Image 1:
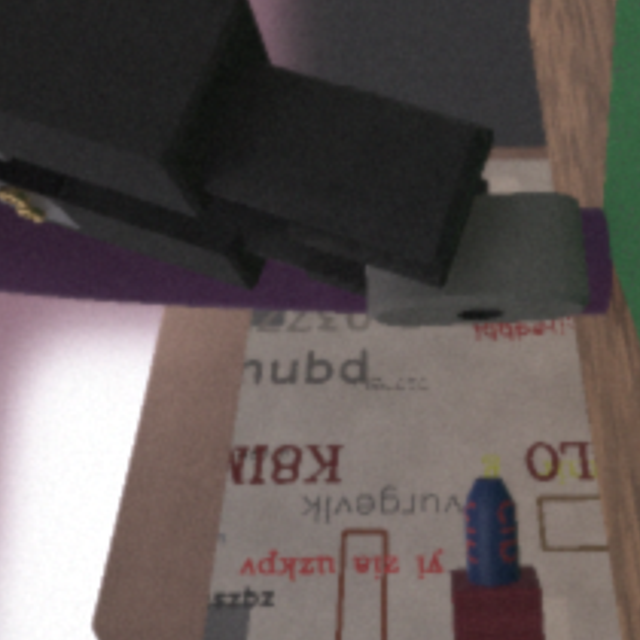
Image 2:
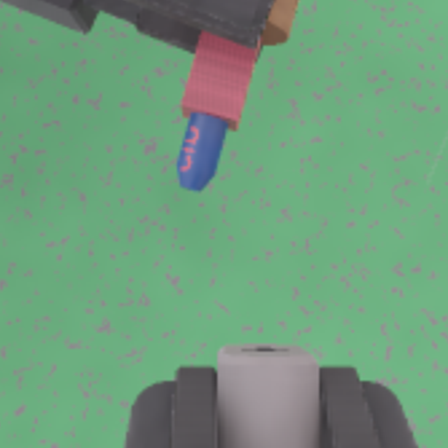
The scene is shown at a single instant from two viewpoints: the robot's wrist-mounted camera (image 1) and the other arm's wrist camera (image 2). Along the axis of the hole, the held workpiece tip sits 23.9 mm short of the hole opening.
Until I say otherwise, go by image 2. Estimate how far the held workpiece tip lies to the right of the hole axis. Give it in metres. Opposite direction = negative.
-0.0118
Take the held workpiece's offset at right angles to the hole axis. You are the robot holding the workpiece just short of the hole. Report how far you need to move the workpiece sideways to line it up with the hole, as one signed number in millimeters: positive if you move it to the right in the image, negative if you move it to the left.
+11.8 mm
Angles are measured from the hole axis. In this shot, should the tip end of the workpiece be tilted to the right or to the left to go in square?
It should be tilted to the right.
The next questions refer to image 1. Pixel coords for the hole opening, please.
(480, 314)
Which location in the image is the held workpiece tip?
(488, 479)
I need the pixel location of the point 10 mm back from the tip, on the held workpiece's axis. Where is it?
(493, 562)
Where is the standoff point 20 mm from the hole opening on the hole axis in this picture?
(490, 456)
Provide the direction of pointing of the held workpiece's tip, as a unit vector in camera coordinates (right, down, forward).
[-0.05, -0.99, 0.16]
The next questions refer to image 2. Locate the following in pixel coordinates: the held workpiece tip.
(190, 189)
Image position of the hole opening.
(264, 349)
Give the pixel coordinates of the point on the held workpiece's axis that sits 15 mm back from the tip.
(214, 101)
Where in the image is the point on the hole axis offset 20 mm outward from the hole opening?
(262, 214)
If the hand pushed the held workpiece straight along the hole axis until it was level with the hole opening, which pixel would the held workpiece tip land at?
(188, 349)
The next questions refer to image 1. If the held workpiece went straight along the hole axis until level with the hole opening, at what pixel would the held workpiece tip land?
(476, 294)
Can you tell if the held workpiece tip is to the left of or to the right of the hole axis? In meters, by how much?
0.0004 m left
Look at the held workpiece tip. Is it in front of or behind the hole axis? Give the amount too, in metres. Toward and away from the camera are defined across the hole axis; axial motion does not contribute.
0.0118 m in front
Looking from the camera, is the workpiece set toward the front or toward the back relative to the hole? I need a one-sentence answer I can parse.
It is set toward the front.
